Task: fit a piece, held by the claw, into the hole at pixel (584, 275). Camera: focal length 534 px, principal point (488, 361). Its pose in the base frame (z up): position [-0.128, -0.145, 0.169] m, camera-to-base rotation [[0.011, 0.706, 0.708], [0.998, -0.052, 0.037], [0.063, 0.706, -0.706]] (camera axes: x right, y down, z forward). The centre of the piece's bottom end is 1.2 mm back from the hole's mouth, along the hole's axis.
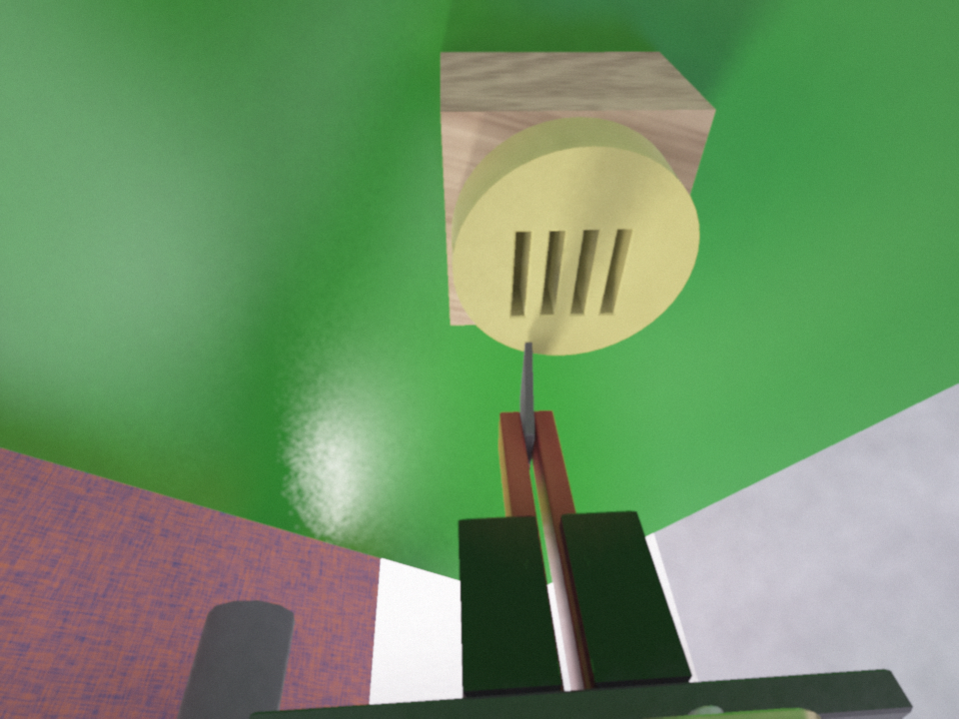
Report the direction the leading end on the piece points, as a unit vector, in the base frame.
[0.00, 0.11, -0.99]

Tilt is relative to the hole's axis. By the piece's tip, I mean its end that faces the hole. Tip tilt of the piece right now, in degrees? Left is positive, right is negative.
-6°

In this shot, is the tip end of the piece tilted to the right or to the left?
It's tilted to the right.

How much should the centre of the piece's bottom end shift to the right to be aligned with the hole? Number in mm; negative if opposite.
20.9

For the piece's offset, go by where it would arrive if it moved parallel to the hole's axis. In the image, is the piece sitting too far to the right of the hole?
No

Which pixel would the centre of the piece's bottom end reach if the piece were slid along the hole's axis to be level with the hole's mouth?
(525, 368)

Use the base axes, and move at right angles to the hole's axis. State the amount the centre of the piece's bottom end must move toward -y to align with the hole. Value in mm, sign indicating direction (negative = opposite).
-13.6

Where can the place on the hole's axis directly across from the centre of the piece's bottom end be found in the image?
(585, 278)

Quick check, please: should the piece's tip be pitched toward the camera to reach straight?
Yes

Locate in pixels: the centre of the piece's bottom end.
(525, 371)

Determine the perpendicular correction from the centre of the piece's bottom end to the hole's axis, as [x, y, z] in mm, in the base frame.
[-32.5, 13.6, 0.0]

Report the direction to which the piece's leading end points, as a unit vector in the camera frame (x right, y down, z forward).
[0.04, -0.70, 0.71]

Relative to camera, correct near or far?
Near

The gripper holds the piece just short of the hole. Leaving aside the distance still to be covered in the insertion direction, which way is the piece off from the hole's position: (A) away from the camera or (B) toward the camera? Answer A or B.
A
